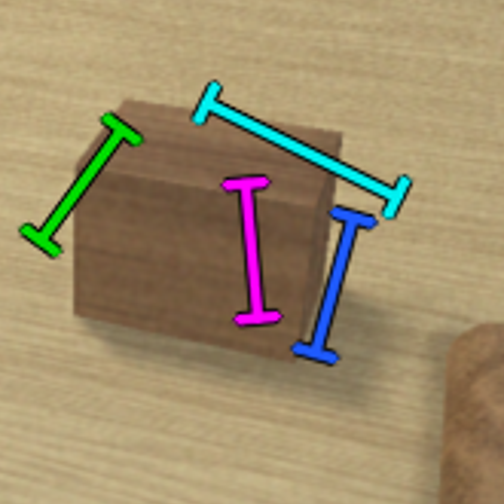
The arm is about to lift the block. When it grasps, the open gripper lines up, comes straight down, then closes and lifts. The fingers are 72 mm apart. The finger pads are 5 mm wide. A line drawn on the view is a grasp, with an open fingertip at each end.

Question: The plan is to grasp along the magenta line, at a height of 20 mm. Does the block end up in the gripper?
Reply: Yes
